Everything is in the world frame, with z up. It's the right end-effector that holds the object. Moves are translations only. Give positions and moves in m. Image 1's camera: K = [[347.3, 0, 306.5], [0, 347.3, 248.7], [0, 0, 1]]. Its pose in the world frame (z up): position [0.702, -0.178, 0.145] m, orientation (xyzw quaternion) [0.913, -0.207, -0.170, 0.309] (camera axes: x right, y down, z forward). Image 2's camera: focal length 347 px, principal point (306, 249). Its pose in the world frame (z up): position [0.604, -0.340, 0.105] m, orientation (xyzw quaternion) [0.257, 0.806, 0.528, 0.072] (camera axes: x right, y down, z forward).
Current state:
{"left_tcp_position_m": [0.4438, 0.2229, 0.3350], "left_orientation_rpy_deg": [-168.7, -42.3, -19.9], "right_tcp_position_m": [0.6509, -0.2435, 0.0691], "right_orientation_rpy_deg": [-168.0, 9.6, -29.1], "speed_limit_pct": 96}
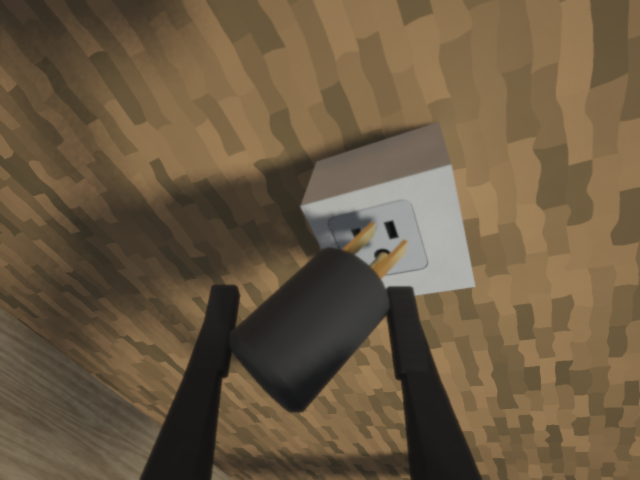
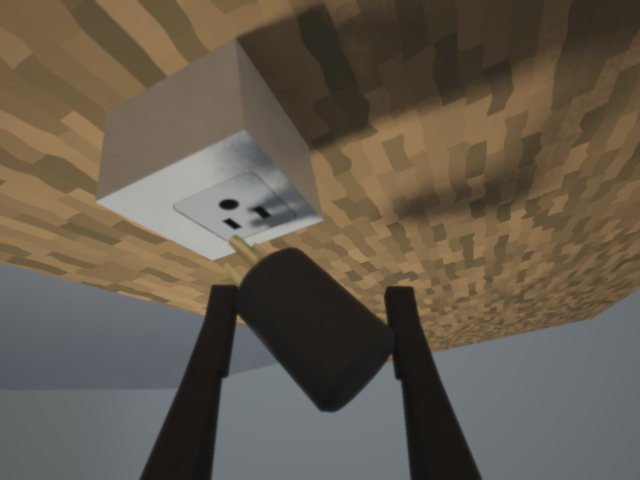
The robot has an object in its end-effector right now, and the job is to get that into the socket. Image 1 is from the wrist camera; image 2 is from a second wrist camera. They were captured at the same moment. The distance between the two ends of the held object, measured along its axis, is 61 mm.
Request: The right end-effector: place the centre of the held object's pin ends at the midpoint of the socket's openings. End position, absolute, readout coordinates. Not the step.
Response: [0.6449, -0.2489, 0.0586]
